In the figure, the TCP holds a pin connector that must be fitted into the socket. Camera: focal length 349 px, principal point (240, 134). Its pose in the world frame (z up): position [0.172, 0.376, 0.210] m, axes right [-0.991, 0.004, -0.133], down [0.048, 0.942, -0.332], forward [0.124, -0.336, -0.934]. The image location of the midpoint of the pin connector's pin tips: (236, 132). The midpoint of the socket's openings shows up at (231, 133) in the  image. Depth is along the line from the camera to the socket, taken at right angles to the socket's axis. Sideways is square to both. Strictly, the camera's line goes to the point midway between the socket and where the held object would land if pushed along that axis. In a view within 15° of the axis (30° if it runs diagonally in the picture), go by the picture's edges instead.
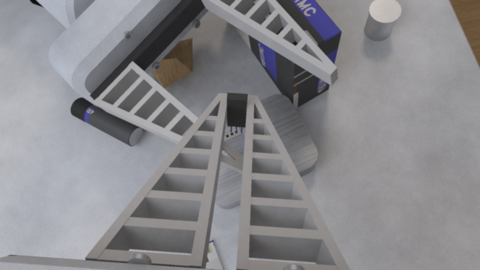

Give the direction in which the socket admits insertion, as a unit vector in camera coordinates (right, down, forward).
[0.13, 0.33, 0.93]

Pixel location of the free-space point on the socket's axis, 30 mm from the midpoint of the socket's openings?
(221, 110)

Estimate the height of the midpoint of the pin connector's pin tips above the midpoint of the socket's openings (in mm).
9 mm

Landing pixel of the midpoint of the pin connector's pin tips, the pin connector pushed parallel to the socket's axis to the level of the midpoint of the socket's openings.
(239, 138)

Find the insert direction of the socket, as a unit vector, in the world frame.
[0.00, 0.00, -1.00]

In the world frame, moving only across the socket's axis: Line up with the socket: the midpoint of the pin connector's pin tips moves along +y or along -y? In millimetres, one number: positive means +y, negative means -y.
-2

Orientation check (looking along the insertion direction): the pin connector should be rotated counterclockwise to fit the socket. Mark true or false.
True

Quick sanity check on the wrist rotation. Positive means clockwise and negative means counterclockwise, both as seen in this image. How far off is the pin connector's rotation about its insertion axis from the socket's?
26.4°

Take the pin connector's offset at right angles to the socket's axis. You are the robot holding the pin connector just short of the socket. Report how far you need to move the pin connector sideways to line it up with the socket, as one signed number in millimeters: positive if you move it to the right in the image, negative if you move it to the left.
-2 mm

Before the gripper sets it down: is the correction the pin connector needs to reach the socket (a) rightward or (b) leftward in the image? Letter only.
b

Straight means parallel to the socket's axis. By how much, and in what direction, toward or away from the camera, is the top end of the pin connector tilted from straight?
7.5° away from the camera

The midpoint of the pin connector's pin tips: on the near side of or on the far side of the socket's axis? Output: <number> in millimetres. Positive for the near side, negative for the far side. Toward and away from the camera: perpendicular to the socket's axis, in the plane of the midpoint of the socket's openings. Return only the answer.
4

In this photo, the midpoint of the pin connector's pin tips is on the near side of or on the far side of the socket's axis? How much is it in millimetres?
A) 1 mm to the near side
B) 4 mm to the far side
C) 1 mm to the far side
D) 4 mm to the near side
D

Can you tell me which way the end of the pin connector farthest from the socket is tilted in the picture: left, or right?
Right

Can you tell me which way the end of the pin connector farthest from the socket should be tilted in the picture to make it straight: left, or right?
Left

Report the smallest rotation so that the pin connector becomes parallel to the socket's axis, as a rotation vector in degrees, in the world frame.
[-12, 9, 0]
